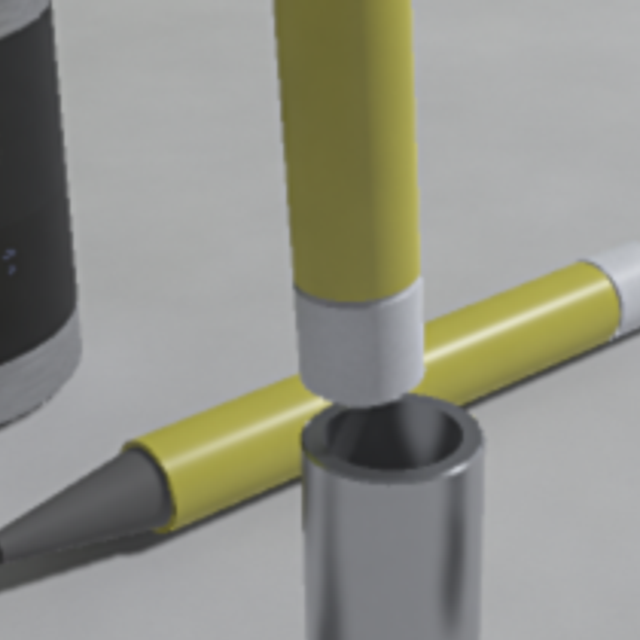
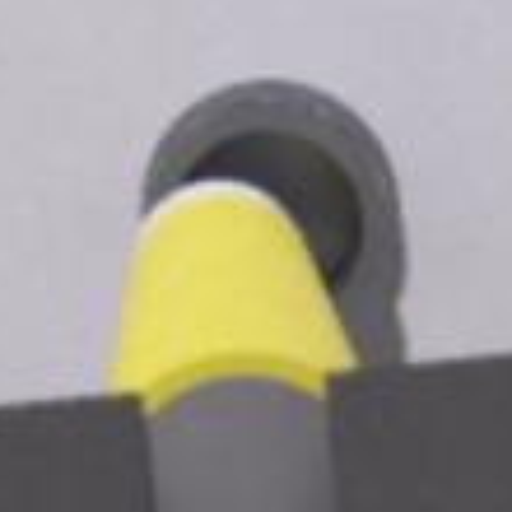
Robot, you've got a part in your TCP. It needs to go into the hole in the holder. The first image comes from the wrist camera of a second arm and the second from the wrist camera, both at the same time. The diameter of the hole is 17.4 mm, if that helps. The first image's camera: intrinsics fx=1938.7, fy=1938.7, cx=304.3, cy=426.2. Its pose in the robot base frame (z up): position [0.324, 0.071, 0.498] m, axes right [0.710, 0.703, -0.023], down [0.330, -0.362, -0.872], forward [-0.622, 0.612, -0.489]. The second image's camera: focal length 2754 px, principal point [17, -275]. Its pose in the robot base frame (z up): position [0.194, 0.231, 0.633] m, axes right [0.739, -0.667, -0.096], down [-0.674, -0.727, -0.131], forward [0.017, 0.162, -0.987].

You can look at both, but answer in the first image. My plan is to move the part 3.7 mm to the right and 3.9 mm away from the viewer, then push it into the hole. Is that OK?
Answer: Not yet. That move goes the wrong way. Swing the part's tail end 2° to the right and 2° away from the viewer, pivoting on its leading end. Shift the part 3.7 mm to the right and 3.9 mm toward the viewer. Then guide it straight in.
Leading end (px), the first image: [362, 378]
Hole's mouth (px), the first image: [392, 434]
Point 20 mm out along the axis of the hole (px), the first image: [392, 286]
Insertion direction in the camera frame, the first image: [0.02, 0.87, 0.49]
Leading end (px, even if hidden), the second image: [219, 268]
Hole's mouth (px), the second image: [267, 227]
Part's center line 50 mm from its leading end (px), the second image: [228, 343]
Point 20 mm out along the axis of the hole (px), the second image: [265, 239]
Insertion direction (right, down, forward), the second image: [0.10, 0.13, 0.99]
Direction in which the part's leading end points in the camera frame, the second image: [0.06, 0.09, 0.99]
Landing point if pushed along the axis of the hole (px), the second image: [220, 264]
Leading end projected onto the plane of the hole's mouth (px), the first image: [362, 419]

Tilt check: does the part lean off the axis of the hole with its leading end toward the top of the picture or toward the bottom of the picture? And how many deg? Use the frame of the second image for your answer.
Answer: Up, 2°

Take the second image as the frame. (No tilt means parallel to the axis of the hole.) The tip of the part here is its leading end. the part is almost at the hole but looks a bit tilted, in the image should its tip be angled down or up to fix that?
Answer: its tip should be angled down.
